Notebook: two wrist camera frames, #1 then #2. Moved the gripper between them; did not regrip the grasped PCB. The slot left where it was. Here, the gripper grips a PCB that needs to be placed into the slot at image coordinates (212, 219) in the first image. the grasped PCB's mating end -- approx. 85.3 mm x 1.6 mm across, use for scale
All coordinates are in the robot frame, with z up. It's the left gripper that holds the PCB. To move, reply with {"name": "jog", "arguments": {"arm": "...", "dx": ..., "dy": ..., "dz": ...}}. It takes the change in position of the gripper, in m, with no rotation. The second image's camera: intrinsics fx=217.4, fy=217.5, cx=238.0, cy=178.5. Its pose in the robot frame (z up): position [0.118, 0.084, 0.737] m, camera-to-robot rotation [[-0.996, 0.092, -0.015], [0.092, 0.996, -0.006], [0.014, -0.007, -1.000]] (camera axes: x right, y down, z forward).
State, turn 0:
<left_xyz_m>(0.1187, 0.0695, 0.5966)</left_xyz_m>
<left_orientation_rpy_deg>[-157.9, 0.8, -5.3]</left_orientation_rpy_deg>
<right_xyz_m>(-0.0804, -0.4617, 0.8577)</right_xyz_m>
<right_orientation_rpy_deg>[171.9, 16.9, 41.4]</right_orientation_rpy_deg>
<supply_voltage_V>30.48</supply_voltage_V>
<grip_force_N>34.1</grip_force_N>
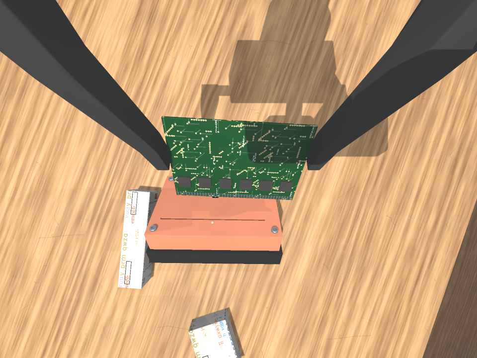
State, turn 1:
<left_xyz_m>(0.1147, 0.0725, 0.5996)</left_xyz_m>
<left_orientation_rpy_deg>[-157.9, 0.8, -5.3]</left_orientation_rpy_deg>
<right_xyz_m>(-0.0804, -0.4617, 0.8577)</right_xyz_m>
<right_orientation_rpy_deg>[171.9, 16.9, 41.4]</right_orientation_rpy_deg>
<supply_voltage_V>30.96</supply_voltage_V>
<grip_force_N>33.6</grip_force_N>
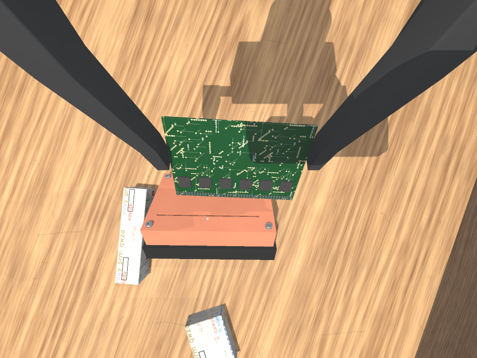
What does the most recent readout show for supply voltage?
30.96 V
